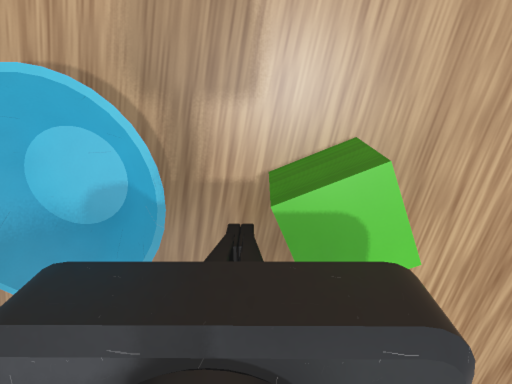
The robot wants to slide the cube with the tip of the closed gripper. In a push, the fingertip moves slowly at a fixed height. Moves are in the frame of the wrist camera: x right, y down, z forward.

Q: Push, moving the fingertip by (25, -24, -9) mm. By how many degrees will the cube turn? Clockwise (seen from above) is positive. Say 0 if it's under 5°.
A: 29

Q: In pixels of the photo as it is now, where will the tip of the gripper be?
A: (293, 189)
